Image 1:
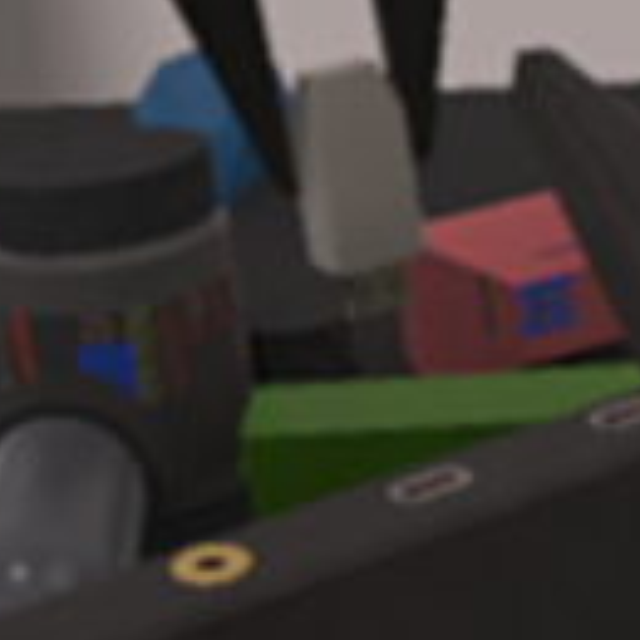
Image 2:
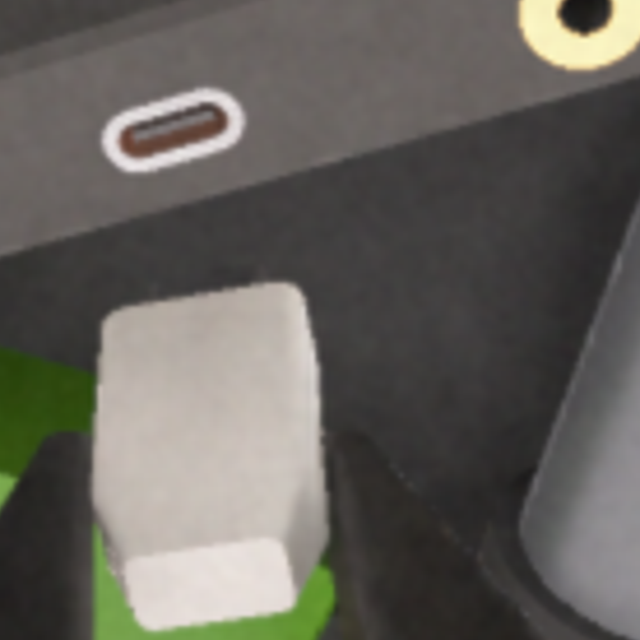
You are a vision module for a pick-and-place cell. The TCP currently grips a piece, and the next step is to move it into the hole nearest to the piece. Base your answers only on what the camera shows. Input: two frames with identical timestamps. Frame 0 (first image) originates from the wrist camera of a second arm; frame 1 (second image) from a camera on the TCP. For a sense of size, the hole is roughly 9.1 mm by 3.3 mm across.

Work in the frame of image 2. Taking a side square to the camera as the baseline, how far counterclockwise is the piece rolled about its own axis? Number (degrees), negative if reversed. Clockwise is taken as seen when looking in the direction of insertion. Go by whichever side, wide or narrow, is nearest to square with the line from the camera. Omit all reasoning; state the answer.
12
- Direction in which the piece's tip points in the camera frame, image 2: [0.05, -0.54, 0.84]
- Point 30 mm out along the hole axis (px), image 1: (398, 259)

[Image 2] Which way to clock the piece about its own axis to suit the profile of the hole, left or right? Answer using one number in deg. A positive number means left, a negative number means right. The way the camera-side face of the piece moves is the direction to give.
7

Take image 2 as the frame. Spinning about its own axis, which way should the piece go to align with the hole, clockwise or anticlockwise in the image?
It should go anticlockwise.
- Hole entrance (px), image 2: (172, 130)

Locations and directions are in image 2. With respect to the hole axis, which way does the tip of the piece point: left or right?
Left

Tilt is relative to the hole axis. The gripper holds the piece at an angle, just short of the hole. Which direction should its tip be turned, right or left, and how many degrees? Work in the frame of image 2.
Right, 2 degrees
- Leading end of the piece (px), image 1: (378, 311)
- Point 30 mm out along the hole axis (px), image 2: (150, 346)
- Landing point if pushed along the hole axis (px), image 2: (220, 116)
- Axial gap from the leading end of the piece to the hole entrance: 24.1 mm
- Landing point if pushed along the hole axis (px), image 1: (404, 493)

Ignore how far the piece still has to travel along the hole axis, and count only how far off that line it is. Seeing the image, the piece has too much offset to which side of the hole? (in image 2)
The right

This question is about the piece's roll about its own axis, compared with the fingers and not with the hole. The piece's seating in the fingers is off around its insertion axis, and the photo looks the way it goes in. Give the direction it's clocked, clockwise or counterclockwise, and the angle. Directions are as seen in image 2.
counterclockwise, 13°

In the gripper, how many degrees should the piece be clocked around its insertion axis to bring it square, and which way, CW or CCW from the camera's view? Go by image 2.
13° CW
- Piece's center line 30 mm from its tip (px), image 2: (209, 564)

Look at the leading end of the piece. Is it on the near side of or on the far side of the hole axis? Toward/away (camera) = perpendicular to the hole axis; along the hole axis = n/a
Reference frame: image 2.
Near side

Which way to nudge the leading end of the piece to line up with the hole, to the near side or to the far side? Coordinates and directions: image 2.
Far side
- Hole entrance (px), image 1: (430, 484)
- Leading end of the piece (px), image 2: (209, 284)

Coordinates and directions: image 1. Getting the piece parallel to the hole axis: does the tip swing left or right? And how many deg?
Left, 2°
